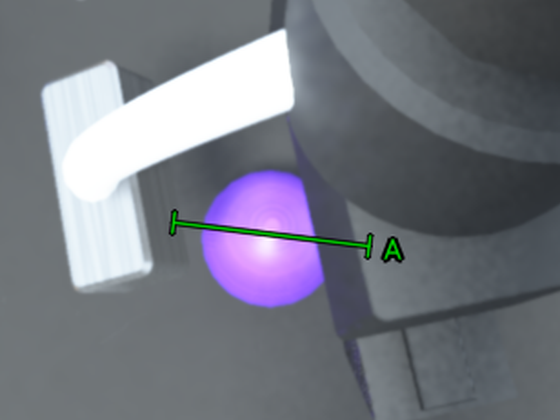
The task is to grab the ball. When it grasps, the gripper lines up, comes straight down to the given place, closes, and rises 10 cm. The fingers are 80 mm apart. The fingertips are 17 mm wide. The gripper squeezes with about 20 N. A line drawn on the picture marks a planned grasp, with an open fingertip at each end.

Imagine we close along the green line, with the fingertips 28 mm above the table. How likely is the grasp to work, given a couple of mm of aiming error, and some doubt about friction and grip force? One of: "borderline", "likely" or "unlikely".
likely
